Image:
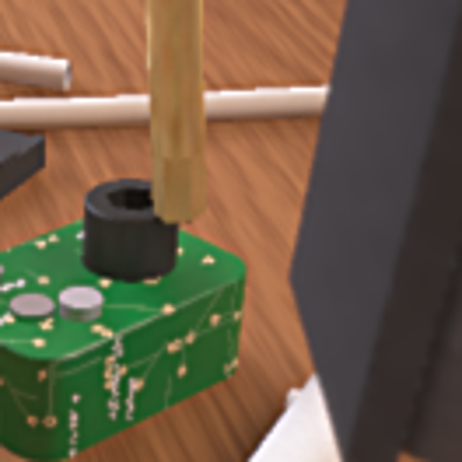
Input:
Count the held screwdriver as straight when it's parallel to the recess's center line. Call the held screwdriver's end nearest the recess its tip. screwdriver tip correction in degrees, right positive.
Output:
-6
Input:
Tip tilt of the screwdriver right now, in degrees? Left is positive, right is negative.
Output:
-6°
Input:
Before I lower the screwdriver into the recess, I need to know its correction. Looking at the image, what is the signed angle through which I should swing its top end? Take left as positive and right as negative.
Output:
-6°
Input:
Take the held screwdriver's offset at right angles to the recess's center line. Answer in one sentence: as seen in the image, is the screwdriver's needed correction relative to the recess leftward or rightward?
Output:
Its needed correction is leftward.
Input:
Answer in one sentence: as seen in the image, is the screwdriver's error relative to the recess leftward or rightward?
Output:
Its error is rightward.
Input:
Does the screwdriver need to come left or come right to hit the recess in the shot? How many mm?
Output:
Left, 6.8 mm
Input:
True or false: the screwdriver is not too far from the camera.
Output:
True
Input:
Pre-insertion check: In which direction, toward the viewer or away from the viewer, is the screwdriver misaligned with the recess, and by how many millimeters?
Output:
Toward the viewer, 5.1 mm
